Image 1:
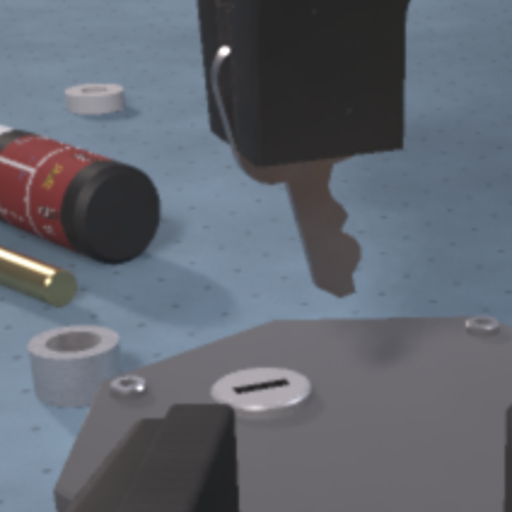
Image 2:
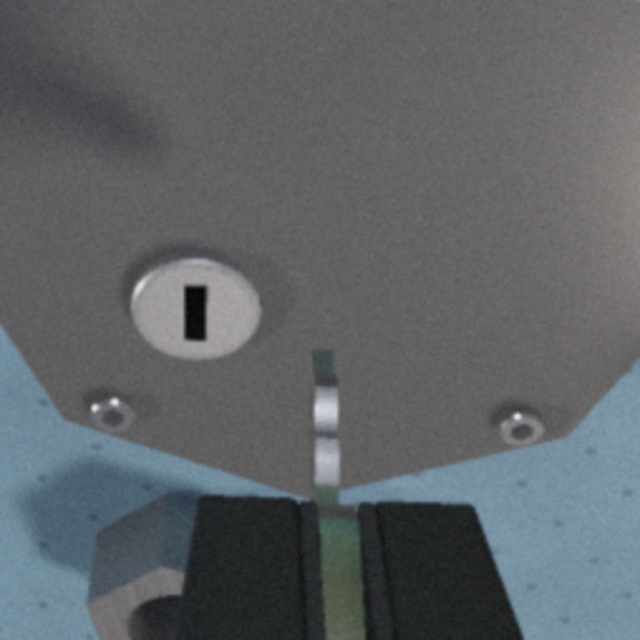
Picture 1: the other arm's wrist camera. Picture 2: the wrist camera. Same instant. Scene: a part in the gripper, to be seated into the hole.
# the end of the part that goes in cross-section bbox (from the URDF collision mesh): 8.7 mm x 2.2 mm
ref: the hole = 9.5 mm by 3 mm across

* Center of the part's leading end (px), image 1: (345, 293)
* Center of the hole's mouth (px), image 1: (261, 386)
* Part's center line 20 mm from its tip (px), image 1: (312, 173)
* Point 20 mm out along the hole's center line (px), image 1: (253, 274)
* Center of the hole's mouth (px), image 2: (195, 313)
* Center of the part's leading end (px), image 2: (321, 357)
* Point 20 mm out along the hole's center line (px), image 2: (188, 423)
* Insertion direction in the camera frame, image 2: [0.04, -0.56, 0.83]
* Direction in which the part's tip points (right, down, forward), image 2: [0.06, -0.72, 0.69]
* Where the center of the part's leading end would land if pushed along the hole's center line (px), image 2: (311, 251)
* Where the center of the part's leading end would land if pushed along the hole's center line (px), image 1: (350, 407)

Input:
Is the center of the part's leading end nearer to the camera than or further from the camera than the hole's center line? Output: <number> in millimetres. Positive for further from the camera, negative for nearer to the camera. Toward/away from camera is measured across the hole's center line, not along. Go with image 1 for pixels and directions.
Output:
-10.3

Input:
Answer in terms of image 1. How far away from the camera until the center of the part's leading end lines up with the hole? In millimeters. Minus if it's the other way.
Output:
10.3

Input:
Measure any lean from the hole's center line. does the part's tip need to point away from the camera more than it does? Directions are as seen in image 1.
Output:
no

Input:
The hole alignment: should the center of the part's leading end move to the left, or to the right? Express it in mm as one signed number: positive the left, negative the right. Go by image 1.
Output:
14.5

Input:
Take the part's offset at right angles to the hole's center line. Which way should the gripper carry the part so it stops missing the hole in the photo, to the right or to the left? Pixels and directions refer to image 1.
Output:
It should carry it to the left.

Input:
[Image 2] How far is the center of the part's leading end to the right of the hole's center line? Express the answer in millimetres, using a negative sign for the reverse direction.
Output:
14.9

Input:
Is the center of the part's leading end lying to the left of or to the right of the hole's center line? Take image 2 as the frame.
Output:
Right
